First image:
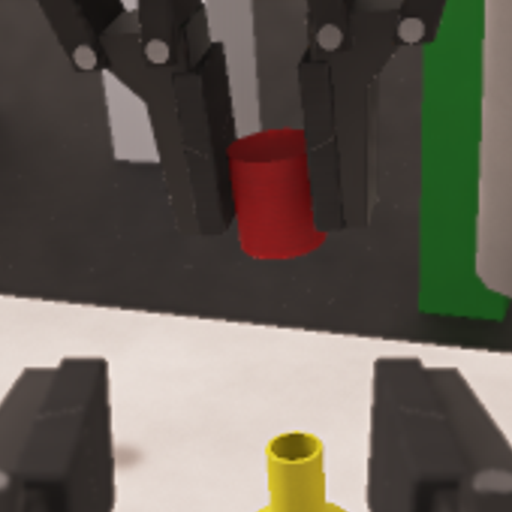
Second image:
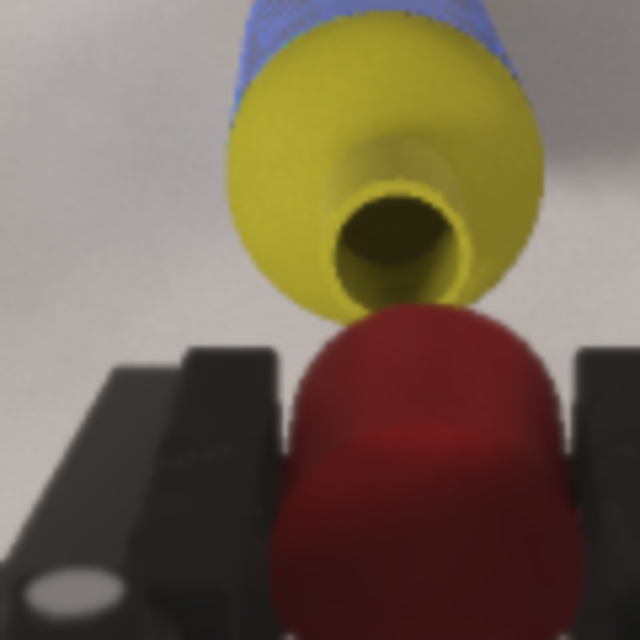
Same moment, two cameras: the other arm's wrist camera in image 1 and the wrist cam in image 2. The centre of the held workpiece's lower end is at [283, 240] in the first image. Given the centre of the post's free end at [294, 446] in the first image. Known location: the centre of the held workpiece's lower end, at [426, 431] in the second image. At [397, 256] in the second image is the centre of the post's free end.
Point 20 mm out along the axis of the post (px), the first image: [290, 378]
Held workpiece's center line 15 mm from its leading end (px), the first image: [275, 177]
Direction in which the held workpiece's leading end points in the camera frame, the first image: [0.14, 0.80, 0.58]
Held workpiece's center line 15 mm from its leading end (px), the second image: [426, 521]
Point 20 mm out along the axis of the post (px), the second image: [406, 320]
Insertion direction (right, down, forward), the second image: [-0.05, -0.39, 0.92]
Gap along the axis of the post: 54 mm
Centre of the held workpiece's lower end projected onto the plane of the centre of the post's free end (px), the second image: [396, 229]
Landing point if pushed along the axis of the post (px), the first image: [295, 440]
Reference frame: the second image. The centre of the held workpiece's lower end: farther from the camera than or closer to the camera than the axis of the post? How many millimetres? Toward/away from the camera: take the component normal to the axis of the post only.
3 mm closer
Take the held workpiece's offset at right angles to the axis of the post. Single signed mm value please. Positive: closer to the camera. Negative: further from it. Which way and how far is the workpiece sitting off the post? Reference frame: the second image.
3
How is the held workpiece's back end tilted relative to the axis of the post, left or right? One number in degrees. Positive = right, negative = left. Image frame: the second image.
-3.2
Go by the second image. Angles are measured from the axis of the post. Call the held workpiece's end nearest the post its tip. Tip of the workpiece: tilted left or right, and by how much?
Right by 3.2°
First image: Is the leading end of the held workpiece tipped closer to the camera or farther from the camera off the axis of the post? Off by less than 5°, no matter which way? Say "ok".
ok
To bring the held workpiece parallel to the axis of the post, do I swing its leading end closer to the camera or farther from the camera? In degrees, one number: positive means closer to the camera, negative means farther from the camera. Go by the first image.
1.4
